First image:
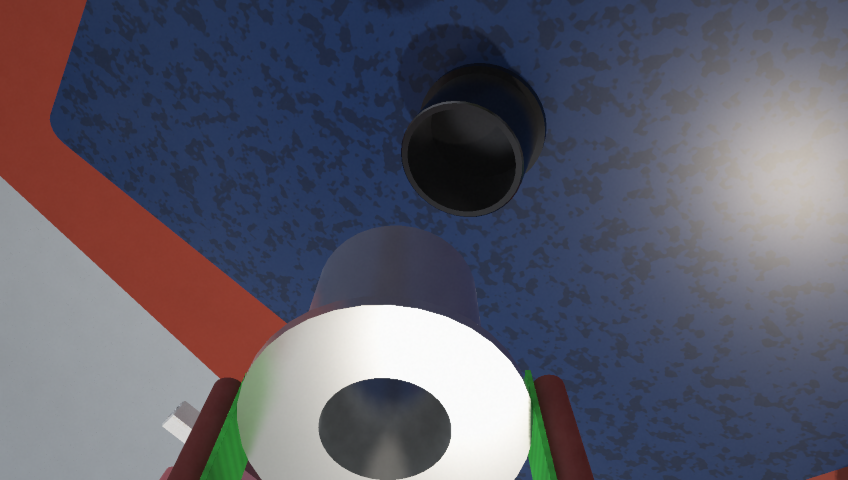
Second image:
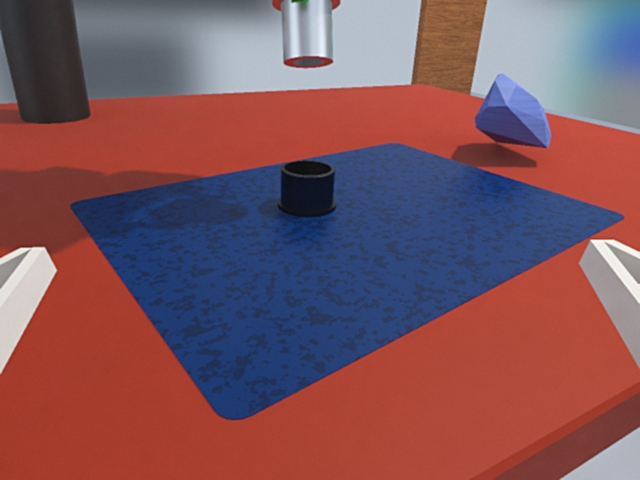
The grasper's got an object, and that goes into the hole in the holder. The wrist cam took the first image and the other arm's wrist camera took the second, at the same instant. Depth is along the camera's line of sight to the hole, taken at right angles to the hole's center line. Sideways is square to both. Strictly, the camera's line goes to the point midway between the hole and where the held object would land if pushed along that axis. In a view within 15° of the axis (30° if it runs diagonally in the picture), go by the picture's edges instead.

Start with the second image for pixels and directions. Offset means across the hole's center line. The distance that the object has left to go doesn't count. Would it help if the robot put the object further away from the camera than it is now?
No

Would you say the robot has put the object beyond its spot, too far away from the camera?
Yes

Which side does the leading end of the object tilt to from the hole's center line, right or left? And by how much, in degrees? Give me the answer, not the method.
4° right

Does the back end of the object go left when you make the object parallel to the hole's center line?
No

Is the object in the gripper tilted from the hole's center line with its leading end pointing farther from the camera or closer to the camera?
Closer

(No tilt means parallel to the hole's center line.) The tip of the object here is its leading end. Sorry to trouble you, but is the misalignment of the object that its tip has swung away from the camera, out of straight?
No
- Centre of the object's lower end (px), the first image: (397, 297)
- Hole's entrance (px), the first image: (460, 162)
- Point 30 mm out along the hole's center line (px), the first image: (424, 222)
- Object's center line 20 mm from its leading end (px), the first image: (390, 368)
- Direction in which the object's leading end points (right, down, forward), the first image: [0.01, -0.43, 0.90]
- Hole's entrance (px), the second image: (307, 167)
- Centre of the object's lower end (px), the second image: (308, 62)
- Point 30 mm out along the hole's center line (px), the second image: (309, 117)
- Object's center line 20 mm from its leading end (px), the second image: (307, 24)
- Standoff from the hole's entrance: 5.90 cm
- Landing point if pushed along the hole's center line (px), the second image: (305, 165)
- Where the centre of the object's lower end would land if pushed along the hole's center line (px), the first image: (477, 155)

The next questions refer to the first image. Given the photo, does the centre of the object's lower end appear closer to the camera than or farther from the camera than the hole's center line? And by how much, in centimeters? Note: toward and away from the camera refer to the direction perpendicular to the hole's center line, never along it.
0.42 cm closer

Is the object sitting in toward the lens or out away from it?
in

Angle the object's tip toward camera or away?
toward
